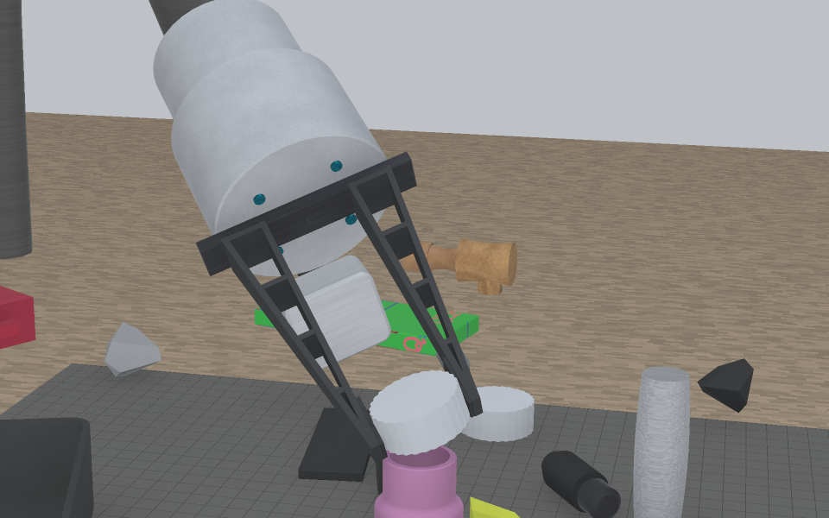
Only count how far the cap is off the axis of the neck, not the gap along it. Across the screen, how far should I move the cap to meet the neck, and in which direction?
2.0 mm to the left
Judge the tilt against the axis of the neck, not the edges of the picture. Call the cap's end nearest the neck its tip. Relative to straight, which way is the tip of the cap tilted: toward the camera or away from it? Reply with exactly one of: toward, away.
away
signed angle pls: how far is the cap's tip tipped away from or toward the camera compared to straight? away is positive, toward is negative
+9.5°
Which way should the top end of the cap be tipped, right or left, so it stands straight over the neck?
It should be tipped right.
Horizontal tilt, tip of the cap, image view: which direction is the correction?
Left
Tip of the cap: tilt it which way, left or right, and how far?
19.2° to the left
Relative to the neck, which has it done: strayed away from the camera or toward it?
away
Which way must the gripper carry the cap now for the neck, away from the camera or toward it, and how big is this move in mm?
Toward the camera, 1.7 mm.
